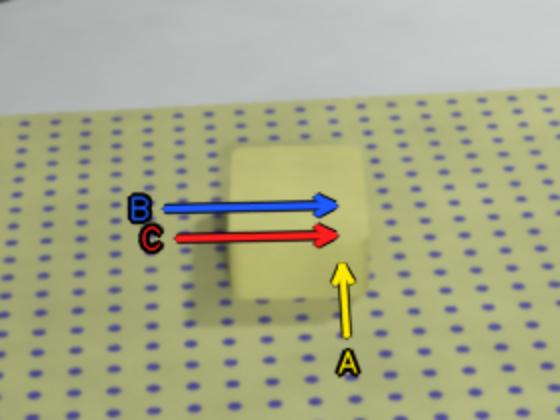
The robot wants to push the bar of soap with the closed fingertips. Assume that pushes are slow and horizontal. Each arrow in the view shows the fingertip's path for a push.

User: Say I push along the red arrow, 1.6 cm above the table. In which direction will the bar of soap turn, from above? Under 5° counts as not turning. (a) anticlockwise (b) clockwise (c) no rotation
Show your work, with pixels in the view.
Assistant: The push goes from [178, 238] to [333, 235].
In the view, it goes mostly right.
The center of mass is at [298, 219]. Projected to the push's height, it's at [298, 210].
The push's line passes below the center of mass.
Pushing right, below the center of mass, turns it counterclockwise.
Answer: a
